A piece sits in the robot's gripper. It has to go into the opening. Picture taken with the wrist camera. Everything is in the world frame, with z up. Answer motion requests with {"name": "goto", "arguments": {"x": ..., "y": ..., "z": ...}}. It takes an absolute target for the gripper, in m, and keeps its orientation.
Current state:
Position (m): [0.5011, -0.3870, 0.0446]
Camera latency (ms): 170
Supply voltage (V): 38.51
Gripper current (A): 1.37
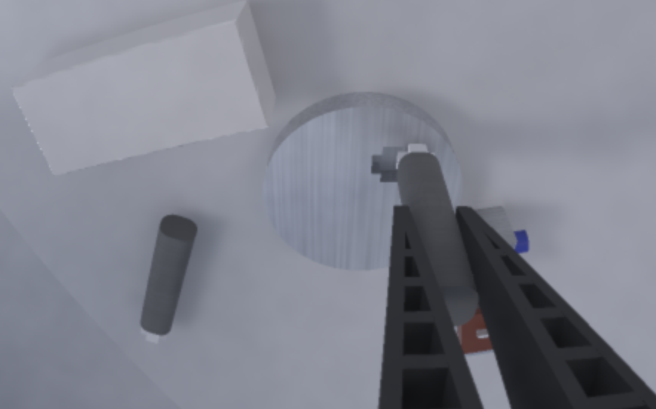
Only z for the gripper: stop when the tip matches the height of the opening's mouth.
{"name": "goto", "arguments": {"x": 0.5011, "y": -0.3870, "z": 0.0436}}

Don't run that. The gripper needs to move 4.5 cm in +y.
{"name": "goto", "arguments": {"x": 0.5011, "y": -0.3420, "z": 0.0446}}

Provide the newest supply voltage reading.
38.51 V
